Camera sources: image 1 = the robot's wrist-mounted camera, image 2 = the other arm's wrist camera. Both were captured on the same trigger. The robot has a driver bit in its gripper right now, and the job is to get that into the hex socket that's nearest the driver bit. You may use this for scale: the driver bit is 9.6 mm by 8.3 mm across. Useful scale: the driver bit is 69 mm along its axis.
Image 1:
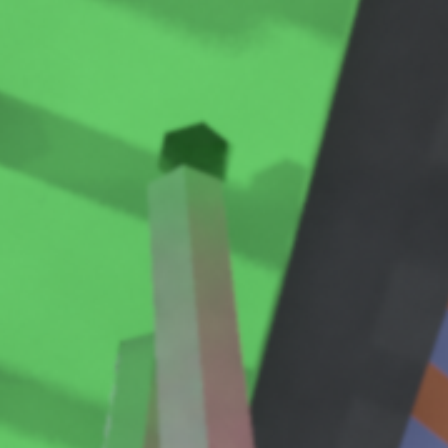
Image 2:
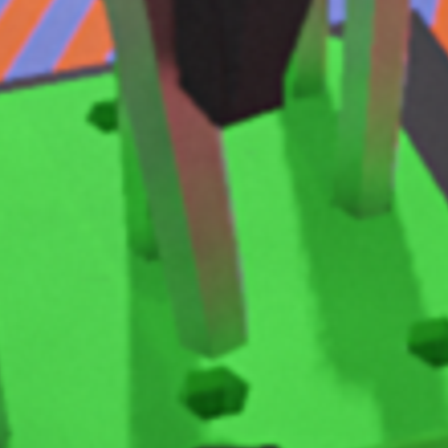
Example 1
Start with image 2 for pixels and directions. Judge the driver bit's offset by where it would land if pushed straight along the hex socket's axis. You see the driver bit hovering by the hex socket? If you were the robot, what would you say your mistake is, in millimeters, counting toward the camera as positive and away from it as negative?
-0.9 mm
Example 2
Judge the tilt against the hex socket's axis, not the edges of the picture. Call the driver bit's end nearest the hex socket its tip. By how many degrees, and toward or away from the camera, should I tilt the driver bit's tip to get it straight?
9 degrees, toward the camera.
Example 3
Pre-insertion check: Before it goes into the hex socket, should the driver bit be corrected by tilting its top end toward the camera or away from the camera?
Its top end should be tilted 9° away from the camera.
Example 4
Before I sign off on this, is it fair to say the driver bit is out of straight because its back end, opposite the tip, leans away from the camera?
No
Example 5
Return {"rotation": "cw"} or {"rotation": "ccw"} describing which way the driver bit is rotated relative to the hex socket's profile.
{"rotation": "ccw"}
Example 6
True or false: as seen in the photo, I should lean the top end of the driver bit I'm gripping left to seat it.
False
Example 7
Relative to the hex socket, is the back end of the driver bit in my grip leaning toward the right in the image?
No
